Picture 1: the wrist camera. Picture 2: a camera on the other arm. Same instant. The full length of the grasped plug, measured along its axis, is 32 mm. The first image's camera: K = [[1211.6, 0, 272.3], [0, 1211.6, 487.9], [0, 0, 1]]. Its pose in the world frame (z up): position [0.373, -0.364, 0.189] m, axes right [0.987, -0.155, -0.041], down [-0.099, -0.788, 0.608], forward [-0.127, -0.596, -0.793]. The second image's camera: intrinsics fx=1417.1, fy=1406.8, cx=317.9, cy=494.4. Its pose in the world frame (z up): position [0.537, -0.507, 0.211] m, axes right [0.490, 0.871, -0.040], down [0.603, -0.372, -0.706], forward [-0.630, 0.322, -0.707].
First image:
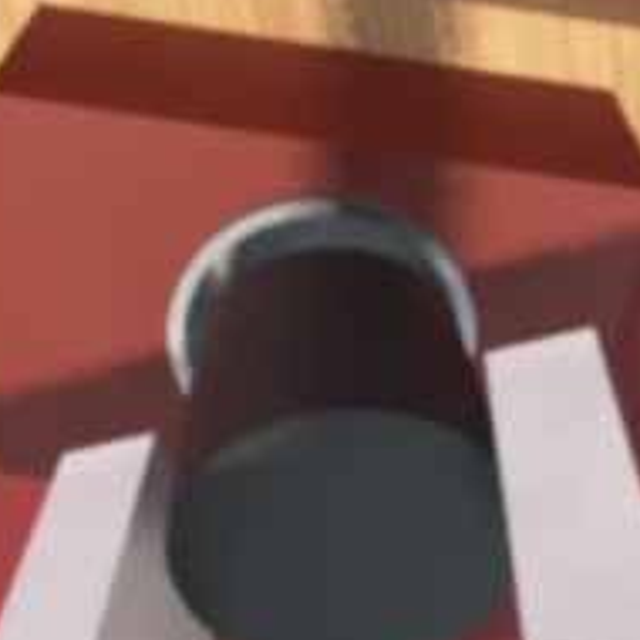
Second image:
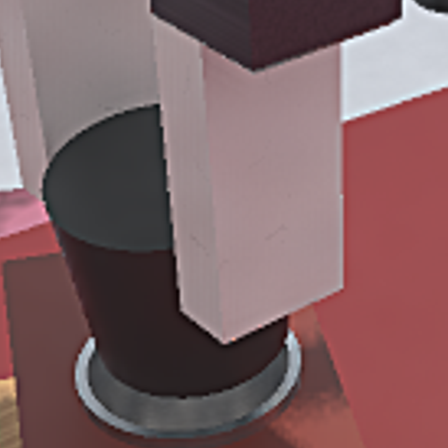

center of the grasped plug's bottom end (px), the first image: (328, 366)
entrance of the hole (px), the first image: (320, 343)
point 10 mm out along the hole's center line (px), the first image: (320, 387)
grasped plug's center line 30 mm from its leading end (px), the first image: (344, 540)
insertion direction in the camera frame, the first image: [0.04, -0.61, 0.79]
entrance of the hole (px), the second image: (188, 362)
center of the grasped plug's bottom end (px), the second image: (193, 329)
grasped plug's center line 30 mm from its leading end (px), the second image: (163, 182)
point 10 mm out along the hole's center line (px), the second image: (181, 315)
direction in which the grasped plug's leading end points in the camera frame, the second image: [0.08, 0.64, 0.76]
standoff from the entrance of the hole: 7 mm
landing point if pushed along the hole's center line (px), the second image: (197, 363)
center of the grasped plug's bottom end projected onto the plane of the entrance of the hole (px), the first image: (328, 334)
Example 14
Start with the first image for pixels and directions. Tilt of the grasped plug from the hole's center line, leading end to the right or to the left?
left
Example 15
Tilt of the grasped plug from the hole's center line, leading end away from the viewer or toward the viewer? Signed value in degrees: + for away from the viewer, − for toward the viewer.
-4
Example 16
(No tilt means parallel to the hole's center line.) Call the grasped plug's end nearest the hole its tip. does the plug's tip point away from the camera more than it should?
no
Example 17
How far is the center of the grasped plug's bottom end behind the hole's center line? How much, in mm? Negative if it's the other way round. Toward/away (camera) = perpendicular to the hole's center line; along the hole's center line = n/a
-1
